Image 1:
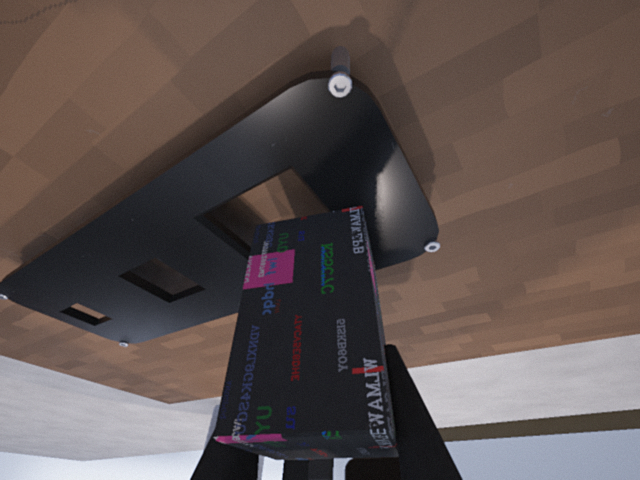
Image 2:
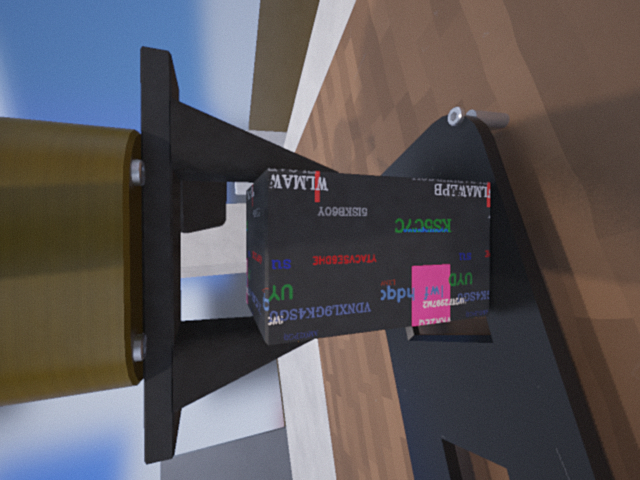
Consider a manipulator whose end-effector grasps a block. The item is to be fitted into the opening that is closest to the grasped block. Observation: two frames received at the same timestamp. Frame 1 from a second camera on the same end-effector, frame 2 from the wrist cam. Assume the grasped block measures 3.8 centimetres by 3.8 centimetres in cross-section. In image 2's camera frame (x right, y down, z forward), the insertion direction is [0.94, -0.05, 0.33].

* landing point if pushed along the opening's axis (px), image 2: [446, 245]
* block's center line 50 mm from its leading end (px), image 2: [304, 249]
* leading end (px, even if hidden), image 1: [320, 248]
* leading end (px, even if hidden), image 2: [443, 245]
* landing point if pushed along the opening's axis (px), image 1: [320, 246]
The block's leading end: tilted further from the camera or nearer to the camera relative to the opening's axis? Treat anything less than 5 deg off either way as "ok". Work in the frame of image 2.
ok
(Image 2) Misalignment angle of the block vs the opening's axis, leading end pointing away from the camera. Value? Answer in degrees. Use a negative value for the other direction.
+1
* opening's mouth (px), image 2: [427, 279]
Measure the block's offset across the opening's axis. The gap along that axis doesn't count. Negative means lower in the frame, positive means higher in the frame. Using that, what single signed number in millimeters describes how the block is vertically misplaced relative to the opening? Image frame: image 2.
+11.4 mm
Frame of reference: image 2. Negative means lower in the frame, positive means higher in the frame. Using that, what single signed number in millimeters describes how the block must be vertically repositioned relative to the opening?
-11.4 mm
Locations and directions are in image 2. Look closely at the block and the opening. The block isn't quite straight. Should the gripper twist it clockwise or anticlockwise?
anticlockwise
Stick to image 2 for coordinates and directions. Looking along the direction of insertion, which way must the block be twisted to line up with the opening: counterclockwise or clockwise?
counterclockwise
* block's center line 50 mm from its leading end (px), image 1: [320, 387]
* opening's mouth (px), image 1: [279, 233]
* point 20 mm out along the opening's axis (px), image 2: [381, 285]
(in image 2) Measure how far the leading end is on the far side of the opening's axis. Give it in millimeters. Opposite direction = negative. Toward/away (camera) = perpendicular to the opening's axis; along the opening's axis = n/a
-12.6
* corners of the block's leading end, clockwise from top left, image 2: [410, 197], [489, 185], [488, 313], [410, 289]
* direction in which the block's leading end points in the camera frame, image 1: [0.00, -0.74, 0.67]
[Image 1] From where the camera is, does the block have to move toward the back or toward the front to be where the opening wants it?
front
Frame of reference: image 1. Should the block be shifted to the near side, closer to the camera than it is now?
Yes
